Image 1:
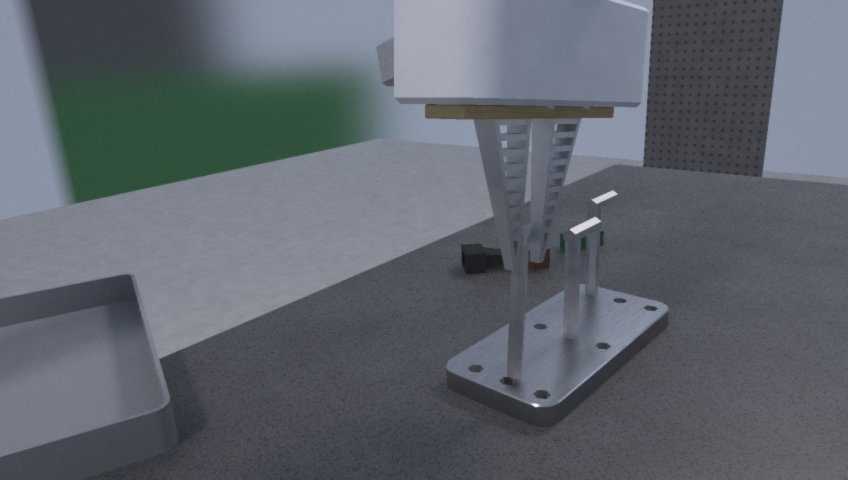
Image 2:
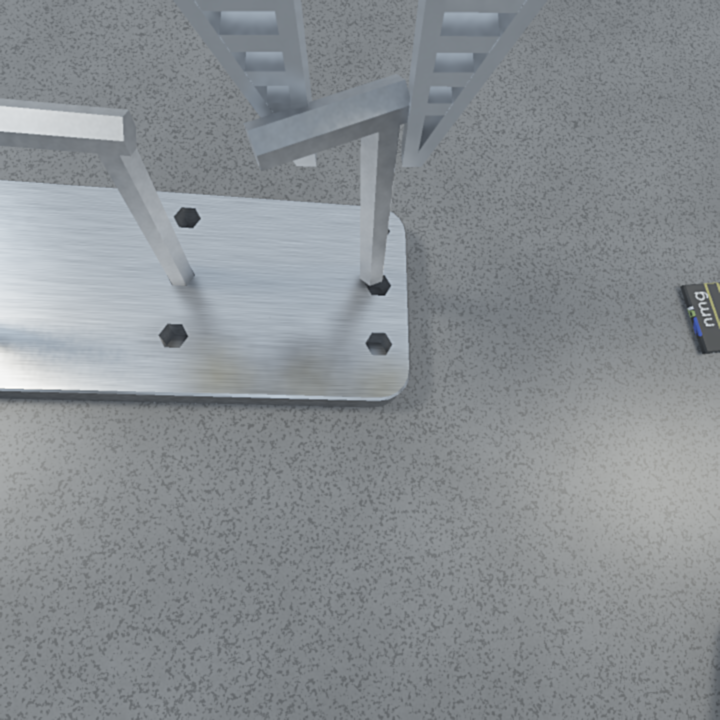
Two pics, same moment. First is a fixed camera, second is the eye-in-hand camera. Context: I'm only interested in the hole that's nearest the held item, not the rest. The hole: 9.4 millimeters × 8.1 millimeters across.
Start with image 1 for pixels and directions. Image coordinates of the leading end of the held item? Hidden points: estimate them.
(514,376)

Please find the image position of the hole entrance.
(507,380)

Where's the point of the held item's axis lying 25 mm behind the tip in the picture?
(516,332)

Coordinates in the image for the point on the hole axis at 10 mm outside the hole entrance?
(507,364)

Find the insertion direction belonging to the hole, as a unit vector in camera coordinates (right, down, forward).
[0.05, 0.95, 0.31]

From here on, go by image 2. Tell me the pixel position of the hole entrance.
(378,285)

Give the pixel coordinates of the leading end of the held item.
(371,274)

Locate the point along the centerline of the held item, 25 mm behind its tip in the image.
(373,237)

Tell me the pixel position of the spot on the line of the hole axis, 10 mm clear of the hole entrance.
(382,272)

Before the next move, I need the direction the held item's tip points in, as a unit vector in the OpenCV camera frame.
[0.00, 0.27, 0.96]

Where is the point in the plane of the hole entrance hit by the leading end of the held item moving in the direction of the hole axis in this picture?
(370,277)

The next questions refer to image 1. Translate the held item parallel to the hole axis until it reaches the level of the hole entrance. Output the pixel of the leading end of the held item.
(514,380)

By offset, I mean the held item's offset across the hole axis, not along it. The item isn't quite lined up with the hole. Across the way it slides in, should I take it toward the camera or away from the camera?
toward

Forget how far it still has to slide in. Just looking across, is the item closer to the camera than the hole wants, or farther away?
farther away

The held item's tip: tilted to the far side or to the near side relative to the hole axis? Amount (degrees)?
6° to the near side

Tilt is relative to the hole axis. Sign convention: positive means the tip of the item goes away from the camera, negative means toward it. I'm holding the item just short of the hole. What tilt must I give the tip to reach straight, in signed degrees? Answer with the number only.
6

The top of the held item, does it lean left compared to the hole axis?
no

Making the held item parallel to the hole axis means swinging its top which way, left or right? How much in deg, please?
3° left

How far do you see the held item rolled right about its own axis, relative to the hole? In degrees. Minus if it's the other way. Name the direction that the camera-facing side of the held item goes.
22
